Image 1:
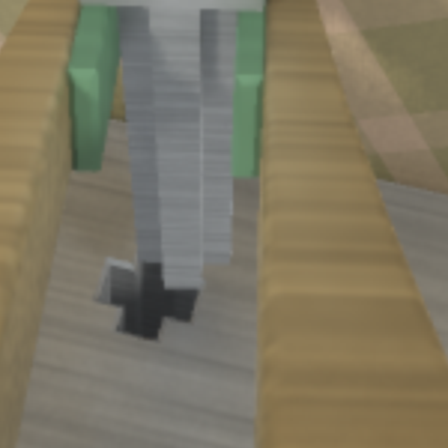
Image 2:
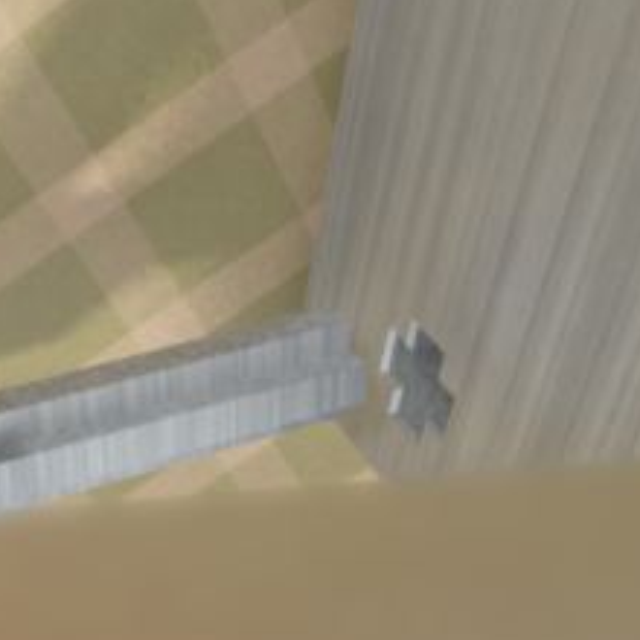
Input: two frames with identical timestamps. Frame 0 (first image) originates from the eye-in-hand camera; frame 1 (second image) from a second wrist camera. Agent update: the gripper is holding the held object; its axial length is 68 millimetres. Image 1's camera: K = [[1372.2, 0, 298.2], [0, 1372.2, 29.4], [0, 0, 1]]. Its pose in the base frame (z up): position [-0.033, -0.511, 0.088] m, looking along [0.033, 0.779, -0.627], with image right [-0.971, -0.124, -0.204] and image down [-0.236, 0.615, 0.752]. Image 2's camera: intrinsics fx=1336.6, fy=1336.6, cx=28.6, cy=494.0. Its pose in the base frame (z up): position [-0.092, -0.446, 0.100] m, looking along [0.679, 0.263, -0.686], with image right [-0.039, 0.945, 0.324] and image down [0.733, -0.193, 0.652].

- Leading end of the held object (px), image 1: (185, 246)
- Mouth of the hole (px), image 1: (149, 290)
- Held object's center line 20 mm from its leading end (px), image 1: (182, 141)
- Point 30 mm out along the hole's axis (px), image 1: (151, 129)
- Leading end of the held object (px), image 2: (336, 360)
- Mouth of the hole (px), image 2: (415, 384)
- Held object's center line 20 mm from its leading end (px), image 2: (129, 417)
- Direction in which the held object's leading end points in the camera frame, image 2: [0.93, -0.26, 0.24]
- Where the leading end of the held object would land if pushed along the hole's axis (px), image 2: (411, 344)
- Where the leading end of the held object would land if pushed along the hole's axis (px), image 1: (183, 282)
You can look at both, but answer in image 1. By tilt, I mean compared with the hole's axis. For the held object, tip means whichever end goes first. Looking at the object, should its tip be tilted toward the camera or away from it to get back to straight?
toward
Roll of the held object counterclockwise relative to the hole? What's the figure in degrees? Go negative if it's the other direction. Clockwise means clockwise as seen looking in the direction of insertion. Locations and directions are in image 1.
+11.5
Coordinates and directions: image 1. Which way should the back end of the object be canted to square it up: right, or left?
It should be canted right.
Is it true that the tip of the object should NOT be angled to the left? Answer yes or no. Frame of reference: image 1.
no
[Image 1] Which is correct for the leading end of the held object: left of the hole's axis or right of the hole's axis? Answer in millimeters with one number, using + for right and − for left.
+4
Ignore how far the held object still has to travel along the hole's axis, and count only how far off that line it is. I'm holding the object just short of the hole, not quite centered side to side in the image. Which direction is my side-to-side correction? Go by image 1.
Leftward.
